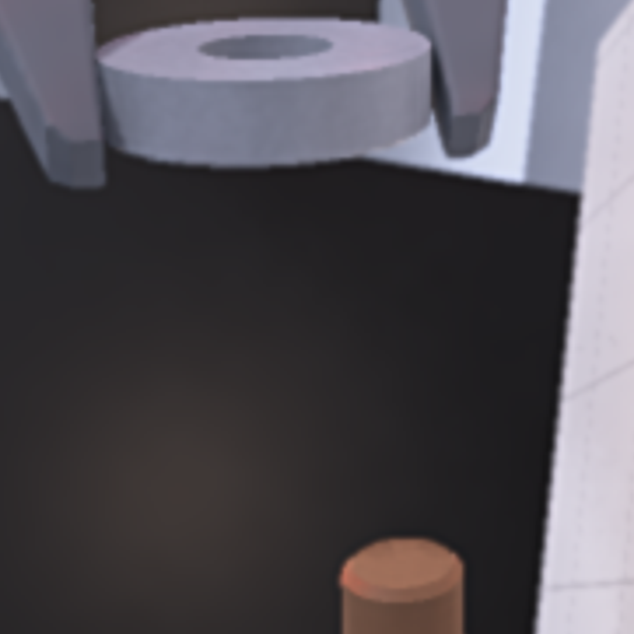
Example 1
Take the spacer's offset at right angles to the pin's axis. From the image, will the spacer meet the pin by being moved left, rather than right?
No
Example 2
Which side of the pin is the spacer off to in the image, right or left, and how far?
Left, 7.8 mm
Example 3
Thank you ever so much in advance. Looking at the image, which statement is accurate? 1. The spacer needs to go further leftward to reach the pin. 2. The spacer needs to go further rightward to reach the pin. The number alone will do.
2
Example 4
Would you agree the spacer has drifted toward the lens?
No
